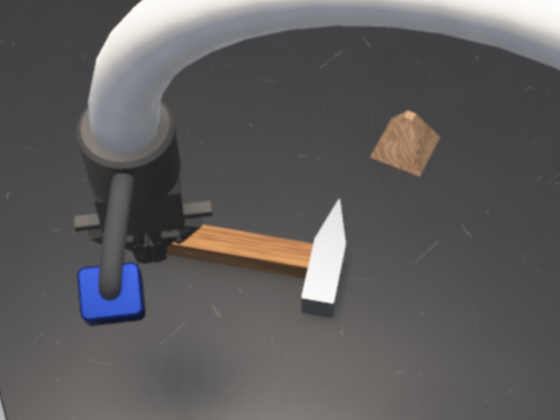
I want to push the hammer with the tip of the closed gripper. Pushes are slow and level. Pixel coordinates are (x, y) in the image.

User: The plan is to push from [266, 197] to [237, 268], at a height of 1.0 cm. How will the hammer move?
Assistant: It slides, and turns counterclockwise by about 30° (seen from above).
